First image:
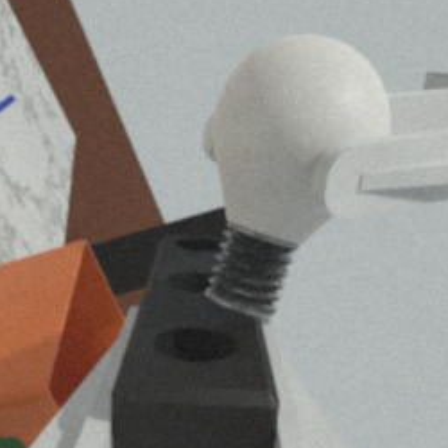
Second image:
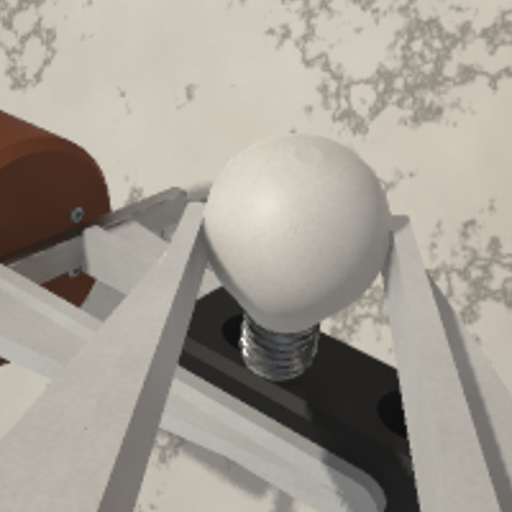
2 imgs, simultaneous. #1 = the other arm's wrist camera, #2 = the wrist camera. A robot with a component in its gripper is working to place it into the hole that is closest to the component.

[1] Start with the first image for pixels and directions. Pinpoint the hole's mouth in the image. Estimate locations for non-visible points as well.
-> (194, 343)
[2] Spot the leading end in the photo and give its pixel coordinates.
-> (239, 305)
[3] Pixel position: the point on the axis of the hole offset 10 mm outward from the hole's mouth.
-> (196, 298)
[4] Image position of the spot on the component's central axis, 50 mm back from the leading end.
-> (319, 72)
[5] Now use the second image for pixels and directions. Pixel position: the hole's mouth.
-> (258, 333)
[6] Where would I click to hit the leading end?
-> (276, 351)
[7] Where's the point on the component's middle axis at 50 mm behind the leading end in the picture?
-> (304, 180)
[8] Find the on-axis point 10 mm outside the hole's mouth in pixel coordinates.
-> (264, 298)
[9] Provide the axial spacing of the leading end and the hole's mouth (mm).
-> 5.1 mm
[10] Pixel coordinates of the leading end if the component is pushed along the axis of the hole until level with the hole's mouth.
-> (273, 370)
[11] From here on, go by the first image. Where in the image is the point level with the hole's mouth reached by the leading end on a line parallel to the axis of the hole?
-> (237, 326)
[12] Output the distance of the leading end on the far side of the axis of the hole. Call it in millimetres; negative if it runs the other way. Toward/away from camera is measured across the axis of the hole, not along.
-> 11.2
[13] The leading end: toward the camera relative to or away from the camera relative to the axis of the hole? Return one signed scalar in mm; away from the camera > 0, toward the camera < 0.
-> 11.2
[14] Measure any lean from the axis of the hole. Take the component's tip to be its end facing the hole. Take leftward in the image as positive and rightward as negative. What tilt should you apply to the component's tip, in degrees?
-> -15°
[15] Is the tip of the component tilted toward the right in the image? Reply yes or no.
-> no
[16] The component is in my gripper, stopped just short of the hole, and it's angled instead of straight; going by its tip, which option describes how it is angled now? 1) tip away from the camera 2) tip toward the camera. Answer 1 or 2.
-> 2
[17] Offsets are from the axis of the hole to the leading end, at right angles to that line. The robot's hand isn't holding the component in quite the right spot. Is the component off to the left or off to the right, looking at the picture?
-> It's off to the right.
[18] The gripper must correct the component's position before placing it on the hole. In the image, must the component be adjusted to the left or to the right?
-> To the left
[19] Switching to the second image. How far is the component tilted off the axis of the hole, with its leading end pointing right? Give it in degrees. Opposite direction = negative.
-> 1
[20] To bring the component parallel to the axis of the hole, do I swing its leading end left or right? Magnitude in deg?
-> Left, 1°
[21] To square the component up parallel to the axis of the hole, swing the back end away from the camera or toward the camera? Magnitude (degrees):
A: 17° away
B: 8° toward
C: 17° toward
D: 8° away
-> A
